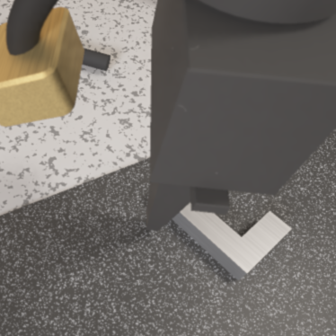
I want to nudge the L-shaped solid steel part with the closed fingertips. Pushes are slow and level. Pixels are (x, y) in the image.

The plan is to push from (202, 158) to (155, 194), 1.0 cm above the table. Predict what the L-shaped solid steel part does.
It slides, and turns counterclockwise by about 20° (seen from above).
